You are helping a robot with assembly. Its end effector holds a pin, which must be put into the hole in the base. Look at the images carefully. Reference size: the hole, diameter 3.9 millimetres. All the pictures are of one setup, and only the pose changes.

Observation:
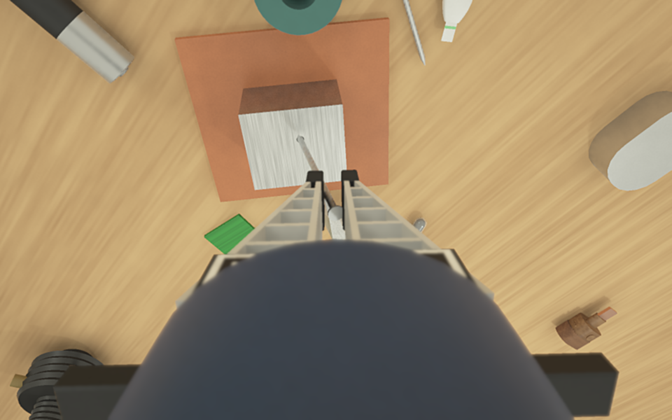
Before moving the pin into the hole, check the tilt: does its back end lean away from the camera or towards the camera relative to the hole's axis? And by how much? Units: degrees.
5° towards
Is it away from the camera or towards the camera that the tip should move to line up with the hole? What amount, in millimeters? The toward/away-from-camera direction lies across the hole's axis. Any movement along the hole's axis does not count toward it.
3.3 mm away
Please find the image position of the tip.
(298, 135)
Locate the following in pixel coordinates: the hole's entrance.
(300, 139)
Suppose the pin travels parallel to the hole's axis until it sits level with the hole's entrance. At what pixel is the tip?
(298, 133)

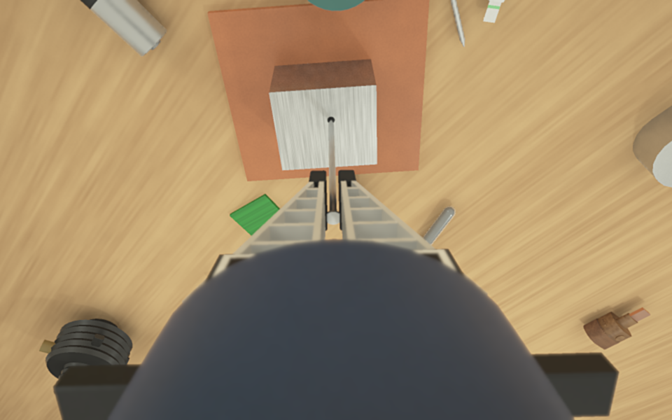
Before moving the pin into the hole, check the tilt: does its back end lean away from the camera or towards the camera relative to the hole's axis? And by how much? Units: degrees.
0°
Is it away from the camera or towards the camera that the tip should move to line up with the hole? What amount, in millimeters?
0.0 mm
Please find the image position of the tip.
(331, 120)
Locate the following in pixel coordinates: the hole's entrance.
(331, 120)
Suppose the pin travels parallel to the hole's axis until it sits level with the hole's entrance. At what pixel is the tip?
(331, 120)

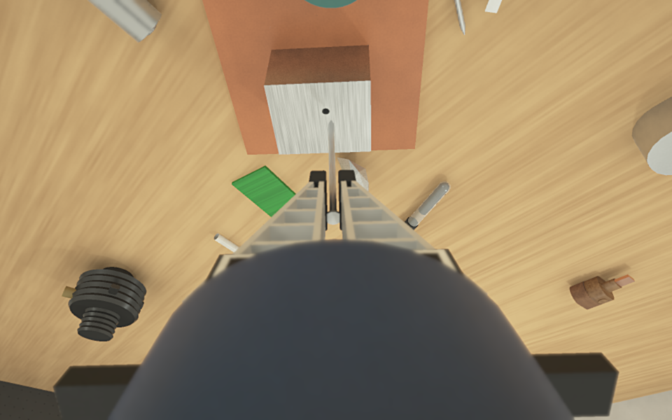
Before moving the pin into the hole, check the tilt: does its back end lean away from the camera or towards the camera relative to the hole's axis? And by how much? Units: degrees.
10° towards
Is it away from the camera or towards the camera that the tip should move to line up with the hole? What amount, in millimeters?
0.7 mm towards
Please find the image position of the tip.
(331, 120)
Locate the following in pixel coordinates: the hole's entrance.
(325, 111)
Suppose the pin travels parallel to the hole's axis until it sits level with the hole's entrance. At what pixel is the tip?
(331, 112)

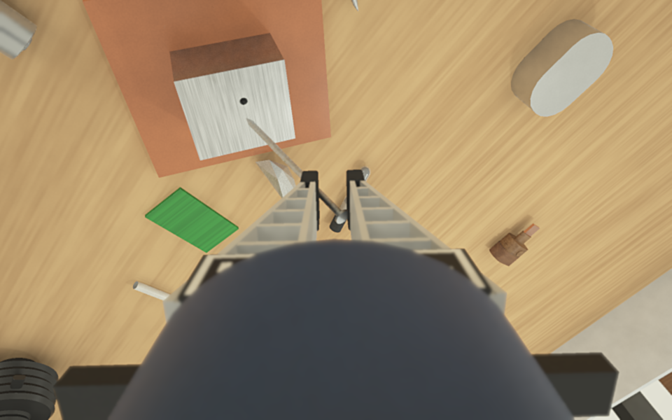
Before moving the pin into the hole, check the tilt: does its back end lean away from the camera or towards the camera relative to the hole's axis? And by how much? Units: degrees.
8° away
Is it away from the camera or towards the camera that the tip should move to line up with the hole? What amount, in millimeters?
0.4 mm towards
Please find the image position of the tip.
(246, 118)
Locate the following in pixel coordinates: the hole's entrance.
(243, 101)
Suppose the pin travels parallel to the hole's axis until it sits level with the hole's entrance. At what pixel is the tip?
(241, 102)

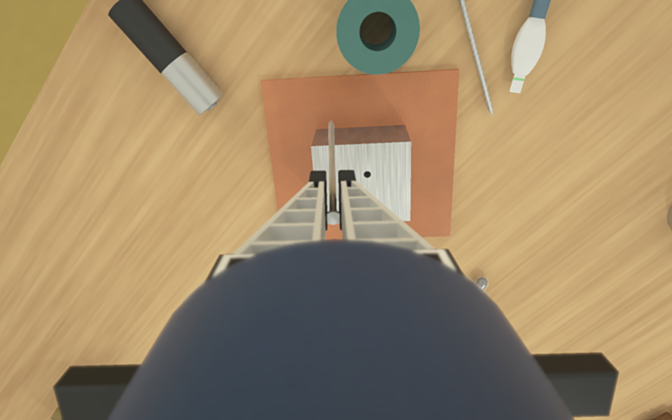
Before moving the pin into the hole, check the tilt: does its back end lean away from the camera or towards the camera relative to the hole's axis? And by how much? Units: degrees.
14° away
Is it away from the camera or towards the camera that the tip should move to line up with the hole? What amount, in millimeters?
28.3 mm away
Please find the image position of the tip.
(331, 120)
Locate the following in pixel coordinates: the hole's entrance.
(367, 174)
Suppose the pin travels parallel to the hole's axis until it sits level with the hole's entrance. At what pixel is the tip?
(331, 119)

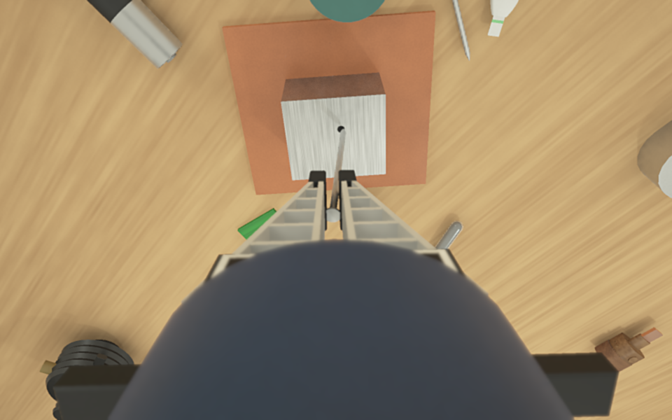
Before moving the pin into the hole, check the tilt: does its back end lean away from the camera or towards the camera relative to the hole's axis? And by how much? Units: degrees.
1° towards
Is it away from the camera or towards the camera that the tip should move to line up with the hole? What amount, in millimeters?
0.8 mm away
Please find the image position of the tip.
(343, 129)
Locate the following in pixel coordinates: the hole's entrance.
(341, 129)
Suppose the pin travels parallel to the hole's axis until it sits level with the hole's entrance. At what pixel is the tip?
(343, 127)
